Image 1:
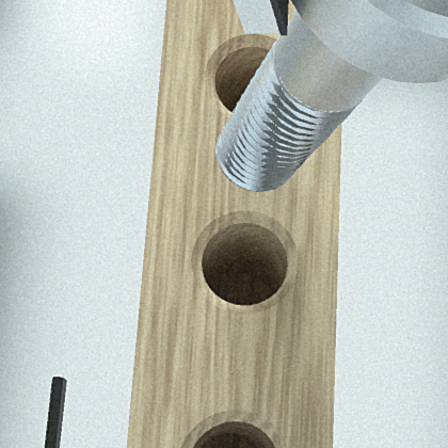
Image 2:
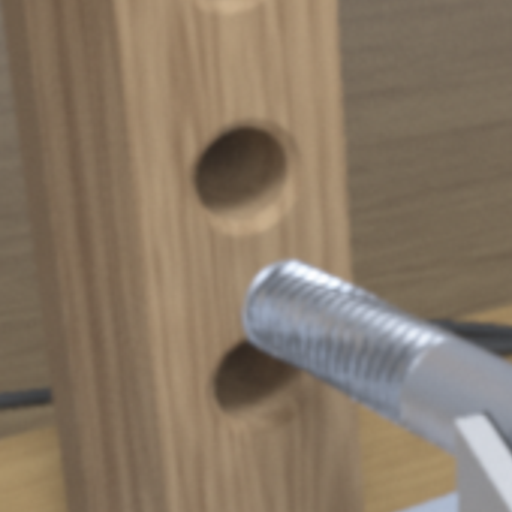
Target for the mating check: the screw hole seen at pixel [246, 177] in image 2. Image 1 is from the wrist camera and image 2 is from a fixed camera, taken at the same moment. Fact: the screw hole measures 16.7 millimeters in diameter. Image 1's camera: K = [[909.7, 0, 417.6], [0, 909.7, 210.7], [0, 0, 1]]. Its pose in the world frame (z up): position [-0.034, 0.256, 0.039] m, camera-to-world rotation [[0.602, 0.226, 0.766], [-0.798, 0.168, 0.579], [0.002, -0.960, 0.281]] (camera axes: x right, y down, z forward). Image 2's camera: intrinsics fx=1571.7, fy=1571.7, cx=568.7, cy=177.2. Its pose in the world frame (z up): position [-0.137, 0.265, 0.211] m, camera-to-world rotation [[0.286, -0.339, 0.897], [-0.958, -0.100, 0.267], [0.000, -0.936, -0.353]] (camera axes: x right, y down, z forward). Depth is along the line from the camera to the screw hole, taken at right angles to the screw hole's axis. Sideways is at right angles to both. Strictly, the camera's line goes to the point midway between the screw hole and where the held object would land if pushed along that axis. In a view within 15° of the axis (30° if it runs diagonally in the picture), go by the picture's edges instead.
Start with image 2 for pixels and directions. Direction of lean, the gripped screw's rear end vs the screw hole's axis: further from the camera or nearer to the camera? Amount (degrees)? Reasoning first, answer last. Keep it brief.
If it were straight, the gripped screw would be seen about 32° from end-on
It's seen about 40° from end-on
Its rear end leans 40 - 32 = 8° further from the camera, so its tip points nearer to the camera
So: 8° further
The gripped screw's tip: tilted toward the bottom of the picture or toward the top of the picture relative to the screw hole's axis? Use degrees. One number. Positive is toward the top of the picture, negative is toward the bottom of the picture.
-8
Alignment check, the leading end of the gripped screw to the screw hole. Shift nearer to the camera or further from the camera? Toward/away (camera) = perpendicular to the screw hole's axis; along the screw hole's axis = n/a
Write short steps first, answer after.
Image 2: tip at (279,303), screw hole at (246,177)
Image 1: tip at (255,154), screw hole at (256,79)
Let g be the gap along the axis, d the offset away from image 2's camera, and s the offset downward in image 2
s ≈ 12.6 mm
In image 2 it looks 17.2 mm out along the axis: 0.48 g + 0.88 d - 0.04 s = 17.2
In image 1 it looks -14.0 mm out along the axis: 0.41 g - 0.65 d - 0.64 s = -14.0
Solving: g = 9.3 mm, d = 15.0 mm
So: nearer
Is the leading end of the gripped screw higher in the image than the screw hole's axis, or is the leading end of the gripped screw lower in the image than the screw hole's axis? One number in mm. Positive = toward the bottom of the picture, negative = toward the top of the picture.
12.6
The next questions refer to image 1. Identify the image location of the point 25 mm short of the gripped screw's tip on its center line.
(292,106)
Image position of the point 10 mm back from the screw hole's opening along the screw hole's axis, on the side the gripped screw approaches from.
(258,58)
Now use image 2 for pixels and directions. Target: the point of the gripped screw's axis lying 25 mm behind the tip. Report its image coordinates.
(371,351)
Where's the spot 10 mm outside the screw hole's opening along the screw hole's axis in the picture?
(270,195)
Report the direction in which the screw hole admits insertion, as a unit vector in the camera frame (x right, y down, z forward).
[-0.55, -0.30, 0.78]
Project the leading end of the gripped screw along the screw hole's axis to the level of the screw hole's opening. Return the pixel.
(257,283)
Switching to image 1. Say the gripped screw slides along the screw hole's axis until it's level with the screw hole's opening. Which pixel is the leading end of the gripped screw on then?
(253,169)
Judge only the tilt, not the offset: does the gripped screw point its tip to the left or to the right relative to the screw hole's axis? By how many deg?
11° left
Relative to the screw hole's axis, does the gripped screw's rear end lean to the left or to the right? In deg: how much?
11° right
